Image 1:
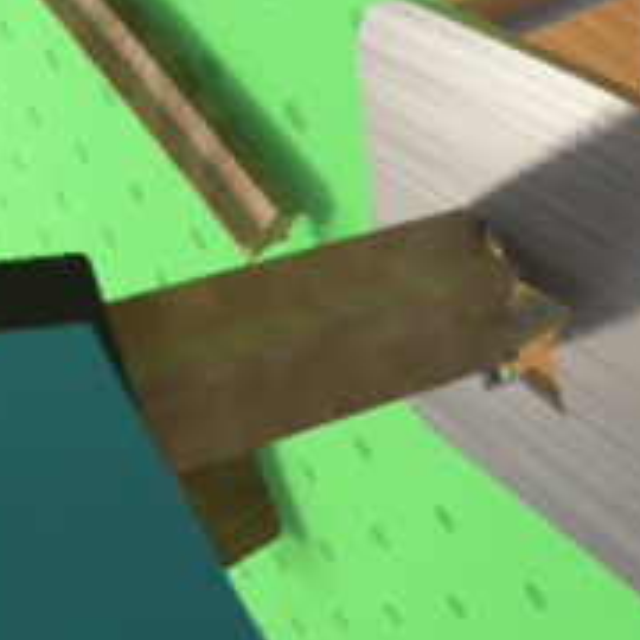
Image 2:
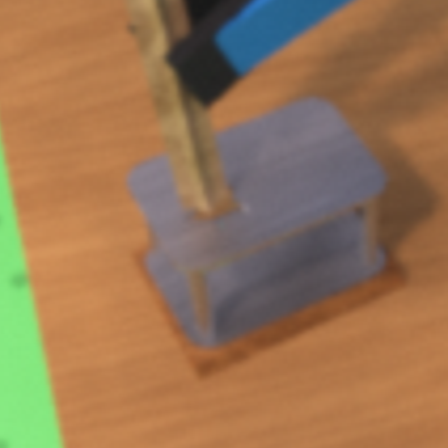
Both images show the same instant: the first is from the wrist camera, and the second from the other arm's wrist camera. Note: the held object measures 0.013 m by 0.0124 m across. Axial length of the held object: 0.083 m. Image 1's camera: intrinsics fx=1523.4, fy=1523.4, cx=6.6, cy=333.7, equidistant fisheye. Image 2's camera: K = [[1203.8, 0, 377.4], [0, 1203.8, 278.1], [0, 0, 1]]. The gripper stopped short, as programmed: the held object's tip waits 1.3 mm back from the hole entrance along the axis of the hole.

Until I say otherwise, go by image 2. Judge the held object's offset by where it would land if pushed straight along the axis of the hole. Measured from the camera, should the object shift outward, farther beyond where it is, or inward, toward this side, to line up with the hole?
Inward

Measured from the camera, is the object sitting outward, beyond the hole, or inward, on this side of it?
Outward

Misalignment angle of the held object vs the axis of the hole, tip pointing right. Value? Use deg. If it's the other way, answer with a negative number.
4

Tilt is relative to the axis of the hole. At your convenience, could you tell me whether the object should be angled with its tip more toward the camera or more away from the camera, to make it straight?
Away

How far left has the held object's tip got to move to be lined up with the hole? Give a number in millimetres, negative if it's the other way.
-3

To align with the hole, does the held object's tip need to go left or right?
Right

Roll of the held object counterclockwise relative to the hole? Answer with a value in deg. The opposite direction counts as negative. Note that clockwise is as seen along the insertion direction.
6

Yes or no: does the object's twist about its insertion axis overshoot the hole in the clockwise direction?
No
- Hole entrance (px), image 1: x=506, y=323
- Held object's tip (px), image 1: x=477, y=289
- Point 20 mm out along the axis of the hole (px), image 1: x=307, y=427
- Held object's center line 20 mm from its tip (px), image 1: x=272, y=351
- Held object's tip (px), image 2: x=204, y=199
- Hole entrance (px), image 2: x=216, y=206
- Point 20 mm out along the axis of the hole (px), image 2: x=208, y=155
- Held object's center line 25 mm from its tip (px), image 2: x=185, y=125
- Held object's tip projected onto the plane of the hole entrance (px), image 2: x=204, y=202
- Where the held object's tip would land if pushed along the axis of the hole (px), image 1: x=489, y=283
